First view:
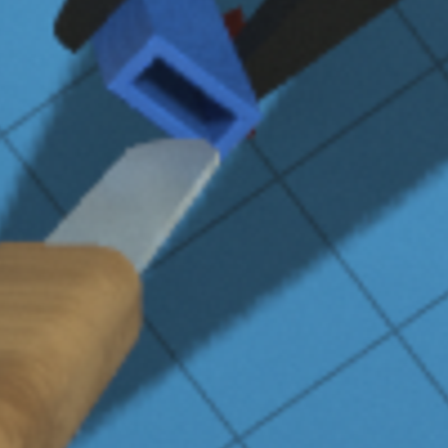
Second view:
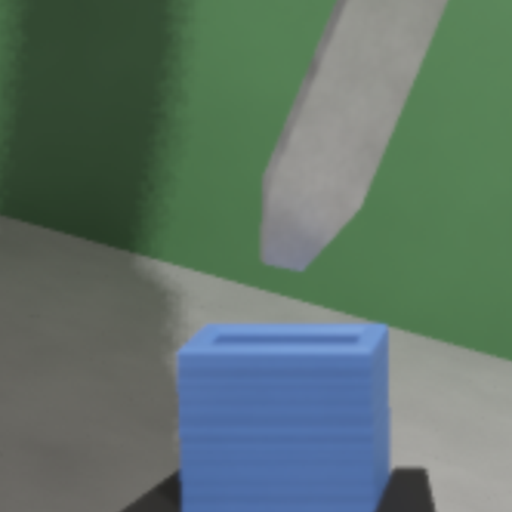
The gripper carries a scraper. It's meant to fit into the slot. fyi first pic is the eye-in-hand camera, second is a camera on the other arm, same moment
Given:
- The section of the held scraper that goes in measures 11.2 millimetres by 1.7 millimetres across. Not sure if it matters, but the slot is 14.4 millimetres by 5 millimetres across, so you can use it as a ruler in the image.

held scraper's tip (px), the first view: (186, 141)
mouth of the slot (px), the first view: (185, 104)
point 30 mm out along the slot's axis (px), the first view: (225, 212)
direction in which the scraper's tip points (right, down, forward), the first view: [0.09, -0.11, 0.99]
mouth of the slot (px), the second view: (285, 335)
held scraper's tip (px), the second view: (281, 266)
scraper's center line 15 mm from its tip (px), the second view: (338, 131)
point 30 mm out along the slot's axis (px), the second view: (277, 39)
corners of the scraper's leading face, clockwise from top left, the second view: (261, 260), (298, 268), (302, 271), (265, 264)
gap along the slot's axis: 6.6 mm
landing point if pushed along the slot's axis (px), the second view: (283, 329)
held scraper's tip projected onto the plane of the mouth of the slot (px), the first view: (178, 119)
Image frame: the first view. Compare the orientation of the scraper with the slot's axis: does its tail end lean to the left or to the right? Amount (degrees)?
14 degrees left
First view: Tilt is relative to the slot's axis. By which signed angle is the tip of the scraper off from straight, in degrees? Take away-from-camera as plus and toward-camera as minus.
+19°
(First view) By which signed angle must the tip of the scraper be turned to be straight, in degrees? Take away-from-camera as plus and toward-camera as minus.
-19°
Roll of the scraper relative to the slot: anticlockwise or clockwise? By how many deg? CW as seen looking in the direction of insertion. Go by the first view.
42 degrees anticlockwise
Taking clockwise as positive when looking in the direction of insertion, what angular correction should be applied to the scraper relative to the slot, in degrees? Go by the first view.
42°
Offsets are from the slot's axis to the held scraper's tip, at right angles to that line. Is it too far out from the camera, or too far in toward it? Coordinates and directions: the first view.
Too far out from the camera, 1.7 mm.
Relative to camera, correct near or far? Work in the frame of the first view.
Near
